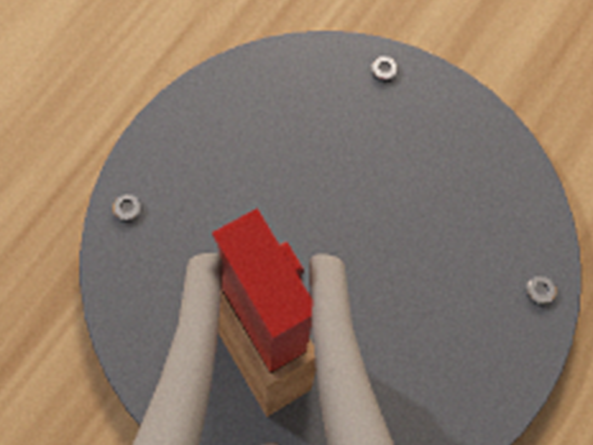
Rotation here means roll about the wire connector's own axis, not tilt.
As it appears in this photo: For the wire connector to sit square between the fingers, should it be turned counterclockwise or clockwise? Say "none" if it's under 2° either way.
clockwise
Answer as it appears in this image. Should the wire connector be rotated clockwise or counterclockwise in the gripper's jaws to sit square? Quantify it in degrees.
clockwise, 30°
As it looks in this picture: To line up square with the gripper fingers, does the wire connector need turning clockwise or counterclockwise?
clockwise
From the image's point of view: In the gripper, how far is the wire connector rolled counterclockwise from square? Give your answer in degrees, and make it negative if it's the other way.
30
